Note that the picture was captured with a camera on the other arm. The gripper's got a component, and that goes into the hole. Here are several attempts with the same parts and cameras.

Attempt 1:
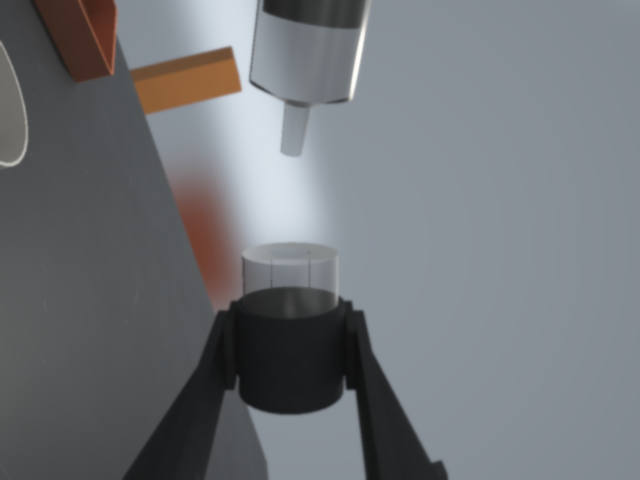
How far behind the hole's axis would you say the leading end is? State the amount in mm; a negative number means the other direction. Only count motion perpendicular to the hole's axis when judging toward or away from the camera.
-4.0
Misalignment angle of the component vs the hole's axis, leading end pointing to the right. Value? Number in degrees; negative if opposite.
-9
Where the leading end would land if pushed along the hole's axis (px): [291, 257]

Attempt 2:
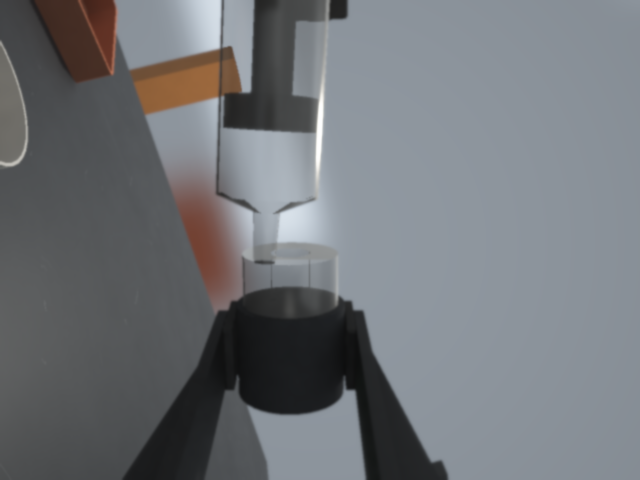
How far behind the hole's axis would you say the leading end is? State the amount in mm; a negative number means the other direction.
-8.6
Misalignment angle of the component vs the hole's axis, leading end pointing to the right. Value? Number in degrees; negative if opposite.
-3
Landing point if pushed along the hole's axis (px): [264, 263]

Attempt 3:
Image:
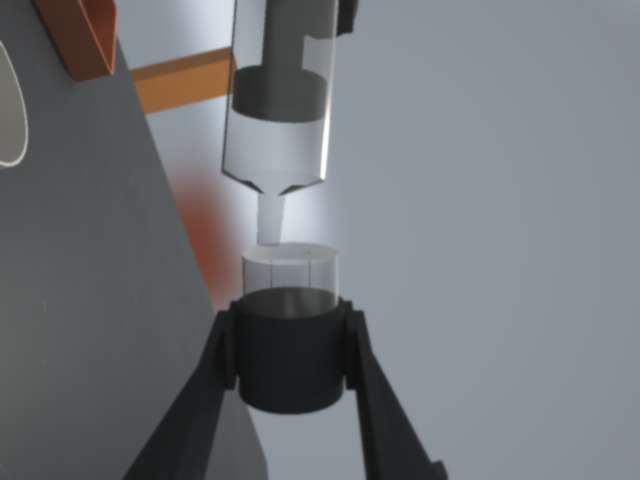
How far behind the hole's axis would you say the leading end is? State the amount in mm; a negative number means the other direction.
-12.2
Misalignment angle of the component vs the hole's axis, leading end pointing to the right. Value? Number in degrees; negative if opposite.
-5
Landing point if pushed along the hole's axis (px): [268, 268]
